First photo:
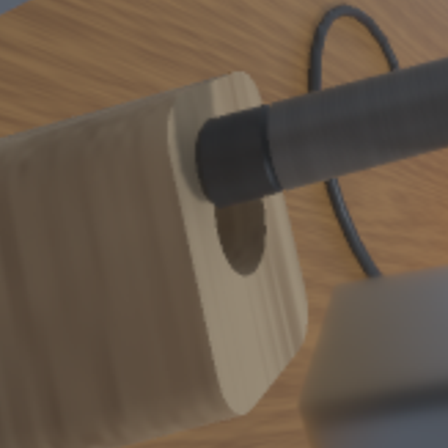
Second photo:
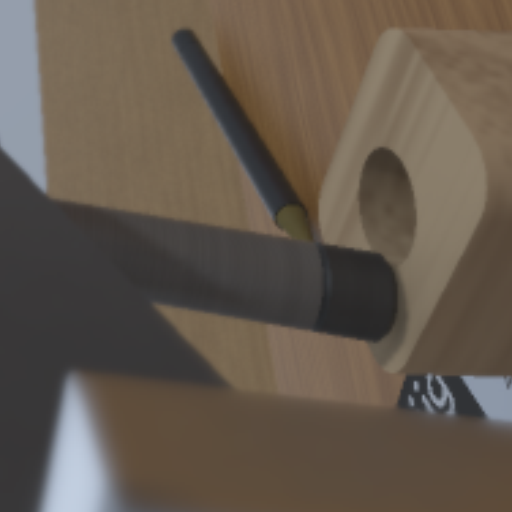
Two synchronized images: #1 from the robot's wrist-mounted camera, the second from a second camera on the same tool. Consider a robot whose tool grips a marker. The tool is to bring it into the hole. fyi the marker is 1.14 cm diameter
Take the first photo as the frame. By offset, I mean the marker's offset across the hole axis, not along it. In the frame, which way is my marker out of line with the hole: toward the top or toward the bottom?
top
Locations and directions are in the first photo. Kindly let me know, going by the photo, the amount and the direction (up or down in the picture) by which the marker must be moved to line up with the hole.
Down, 7.4 mm
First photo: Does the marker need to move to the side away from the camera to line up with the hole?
Yes
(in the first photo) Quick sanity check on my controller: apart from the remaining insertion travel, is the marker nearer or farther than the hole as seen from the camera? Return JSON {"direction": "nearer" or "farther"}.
{"direction": "nearer"}
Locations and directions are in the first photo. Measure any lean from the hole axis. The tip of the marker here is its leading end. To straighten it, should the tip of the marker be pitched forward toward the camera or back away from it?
The tip should be pitched back away from the camera.
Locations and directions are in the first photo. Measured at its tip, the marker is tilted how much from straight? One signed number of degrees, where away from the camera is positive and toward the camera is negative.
-9°
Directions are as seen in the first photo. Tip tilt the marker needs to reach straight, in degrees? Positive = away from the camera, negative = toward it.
+9°
